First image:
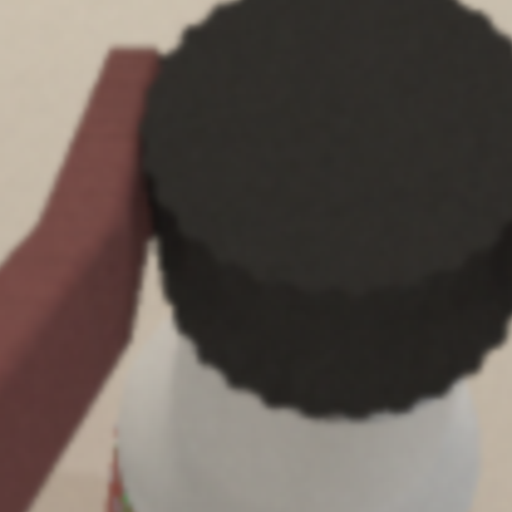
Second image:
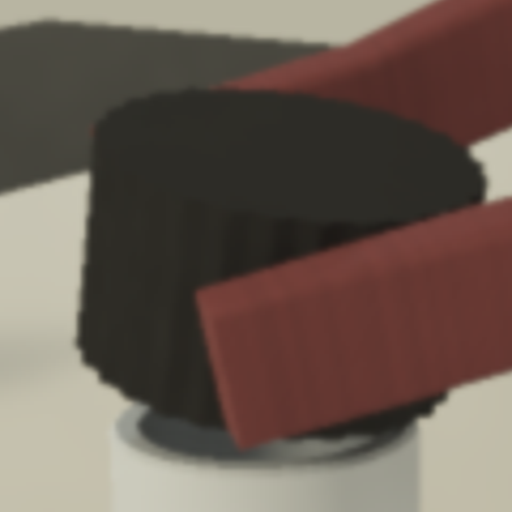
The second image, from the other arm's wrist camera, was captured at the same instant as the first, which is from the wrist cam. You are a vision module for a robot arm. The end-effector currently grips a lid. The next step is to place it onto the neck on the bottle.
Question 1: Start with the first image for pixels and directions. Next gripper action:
Tilt the lid's top 8 degrees to the right and 8 degrees further from the camera, pivoting on its lower end. Then push it straight on.
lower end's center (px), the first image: (344, 248)
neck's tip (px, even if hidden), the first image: (337, 289)
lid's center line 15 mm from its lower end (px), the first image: (344, 160)
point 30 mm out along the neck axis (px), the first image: (388, 88)
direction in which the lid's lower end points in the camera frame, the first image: [0.00, 0.73, 0.69]
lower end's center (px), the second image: (264, 356)
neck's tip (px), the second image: (263, 419)
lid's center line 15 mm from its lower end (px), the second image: (282, 217)
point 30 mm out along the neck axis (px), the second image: (254, 128)
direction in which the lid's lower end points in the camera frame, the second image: [-0.11, 0.87, 0.47]
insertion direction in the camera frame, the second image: [0.04, 0.93, 0.36]
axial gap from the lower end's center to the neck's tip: 6.9 mm
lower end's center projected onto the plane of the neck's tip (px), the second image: (266, 420)
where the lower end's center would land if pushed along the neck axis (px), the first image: (333, 290)
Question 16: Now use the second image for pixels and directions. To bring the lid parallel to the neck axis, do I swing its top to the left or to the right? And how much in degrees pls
9 degrees left
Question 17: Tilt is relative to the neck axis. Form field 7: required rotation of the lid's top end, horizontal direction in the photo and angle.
Left, 9°
